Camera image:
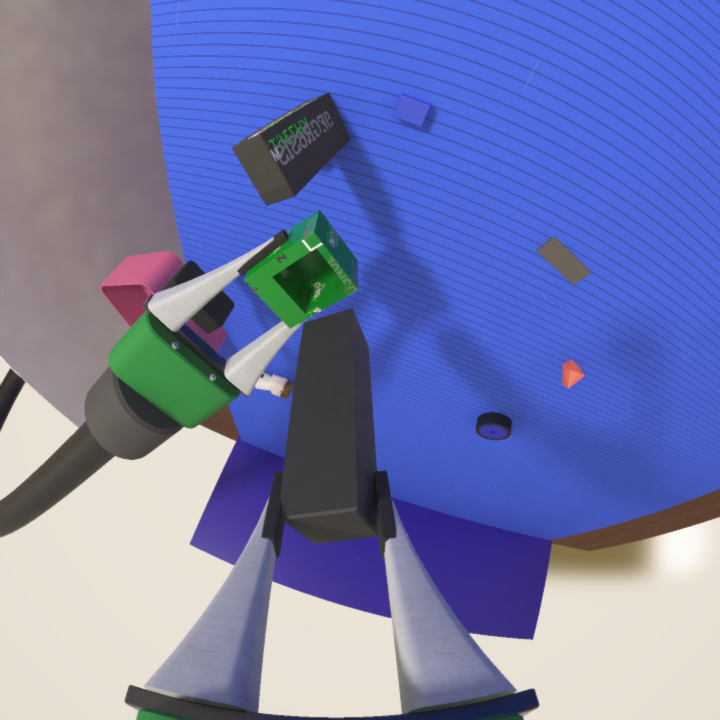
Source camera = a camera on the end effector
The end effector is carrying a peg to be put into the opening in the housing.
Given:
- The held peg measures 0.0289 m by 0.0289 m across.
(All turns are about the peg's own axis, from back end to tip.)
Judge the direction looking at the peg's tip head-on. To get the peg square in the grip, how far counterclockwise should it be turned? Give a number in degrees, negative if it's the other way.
19.5
